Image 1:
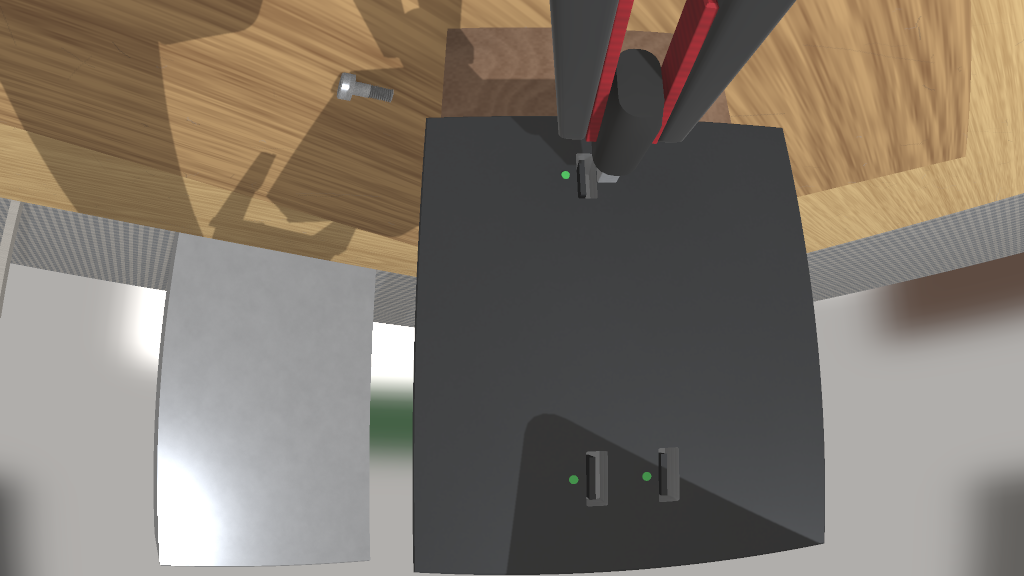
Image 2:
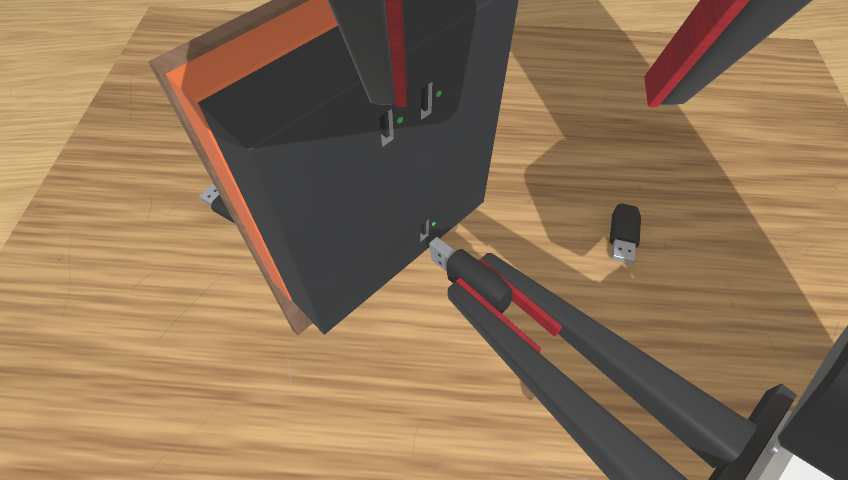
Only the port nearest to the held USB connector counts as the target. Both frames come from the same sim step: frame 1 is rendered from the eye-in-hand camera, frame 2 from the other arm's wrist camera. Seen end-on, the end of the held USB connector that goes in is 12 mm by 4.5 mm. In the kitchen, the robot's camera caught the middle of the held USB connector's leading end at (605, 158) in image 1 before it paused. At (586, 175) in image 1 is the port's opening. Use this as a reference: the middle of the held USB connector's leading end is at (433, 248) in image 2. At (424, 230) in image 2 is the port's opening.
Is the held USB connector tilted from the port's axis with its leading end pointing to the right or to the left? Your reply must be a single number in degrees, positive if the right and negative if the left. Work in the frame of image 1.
-2
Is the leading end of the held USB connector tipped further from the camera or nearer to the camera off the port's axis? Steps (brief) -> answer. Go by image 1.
If it were straight, the held USB connector would be seen about 29° from end-on
It's seen about 22° from end-on
Its back end leans 29 - 22 = 7° nearer to the camera, so its leading end points further from the camera
=> Further
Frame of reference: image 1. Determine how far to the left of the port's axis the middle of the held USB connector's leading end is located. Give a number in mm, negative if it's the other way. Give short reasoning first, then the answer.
Leading end at (605, 158), port at (586, 175)
Gap along the axis ≈ 8.9 mm
Pushed straight in, it lands at (600, 174)
Its miss has a component of 12.8 px to the right
Scale that way ≈ 4.06 px/mm
Offset = 12.8 / 4.06 = 3.2 mm
=> -3.2
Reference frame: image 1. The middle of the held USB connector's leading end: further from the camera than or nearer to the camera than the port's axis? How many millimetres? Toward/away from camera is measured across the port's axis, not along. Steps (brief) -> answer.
Image 1: leading end at (605, 158), port at (586, 175)
Image 2: leading end at (433, 248), port at (424, 230)
Let g be the gap along the axis, d the offset away from image 1's camera, and s the offset to the right in image 1
s ≈ 3.1 mm
In image 1 it looks 5.1 mm out along the axis: 0.45 g + 0.89 d - 0.02 s = 5.1
In image 2 it looks 7.7 mm out along the axis: 0.92 g + 0.28 d - 0.27 s = 7.7
Solving: g = 8.9 mm, d = 1.3 mm
=> 1.3 mm further
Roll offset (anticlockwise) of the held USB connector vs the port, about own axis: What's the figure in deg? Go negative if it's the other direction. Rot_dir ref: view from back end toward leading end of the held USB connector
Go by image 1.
0
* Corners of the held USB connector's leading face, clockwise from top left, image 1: (594, 134), (613, 134), (616, 183), (597, 182)
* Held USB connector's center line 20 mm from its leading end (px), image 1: (620, 124)
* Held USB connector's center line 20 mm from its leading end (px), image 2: (469, 275)
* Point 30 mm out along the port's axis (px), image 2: (476, 275)
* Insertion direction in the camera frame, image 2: [-0.70, -0.60, 0.38]
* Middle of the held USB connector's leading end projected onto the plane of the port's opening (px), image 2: (418, 235)
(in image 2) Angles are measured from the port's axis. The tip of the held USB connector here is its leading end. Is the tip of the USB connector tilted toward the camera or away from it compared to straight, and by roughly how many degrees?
Away from the camera, 7°
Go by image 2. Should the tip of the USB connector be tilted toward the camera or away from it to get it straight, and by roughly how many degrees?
Toward the camera, 7°
